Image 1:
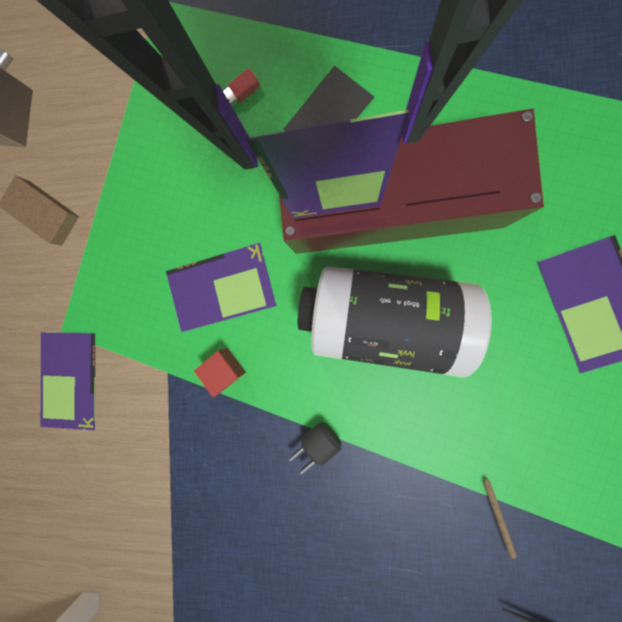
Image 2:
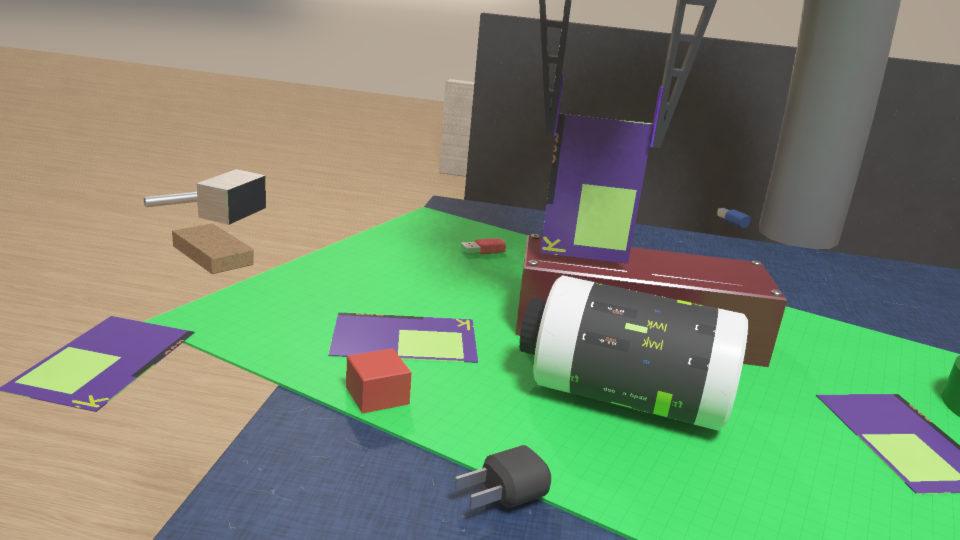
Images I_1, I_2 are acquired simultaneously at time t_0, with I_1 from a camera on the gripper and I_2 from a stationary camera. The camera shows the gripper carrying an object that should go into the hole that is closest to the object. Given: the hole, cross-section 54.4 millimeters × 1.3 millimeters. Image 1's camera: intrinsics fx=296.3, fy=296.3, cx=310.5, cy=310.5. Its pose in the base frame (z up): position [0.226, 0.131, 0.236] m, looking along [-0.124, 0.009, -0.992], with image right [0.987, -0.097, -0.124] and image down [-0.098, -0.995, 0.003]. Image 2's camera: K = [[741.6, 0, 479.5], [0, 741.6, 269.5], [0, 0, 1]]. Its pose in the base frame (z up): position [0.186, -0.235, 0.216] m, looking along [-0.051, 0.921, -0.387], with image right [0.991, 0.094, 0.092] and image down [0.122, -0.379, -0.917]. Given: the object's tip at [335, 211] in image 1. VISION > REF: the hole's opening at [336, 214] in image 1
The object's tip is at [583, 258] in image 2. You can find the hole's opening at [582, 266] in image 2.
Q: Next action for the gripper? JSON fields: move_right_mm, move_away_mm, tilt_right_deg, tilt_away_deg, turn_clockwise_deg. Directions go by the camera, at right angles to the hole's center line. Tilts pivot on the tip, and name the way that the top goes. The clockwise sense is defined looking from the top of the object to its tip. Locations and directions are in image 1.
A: {"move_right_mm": 0.1, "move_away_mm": 0.0, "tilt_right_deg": 0, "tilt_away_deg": 0, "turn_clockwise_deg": 0}
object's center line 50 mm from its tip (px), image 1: [331, 174]
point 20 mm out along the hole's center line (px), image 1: [335, 202]
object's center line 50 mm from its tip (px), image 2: [596, 179]
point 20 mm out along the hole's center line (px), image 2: [587, 235]
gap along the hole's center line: 5.3 mm
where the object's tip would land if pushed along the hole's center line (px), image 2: [582, 266]
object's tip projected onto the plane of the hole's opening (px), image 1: [336, 214]
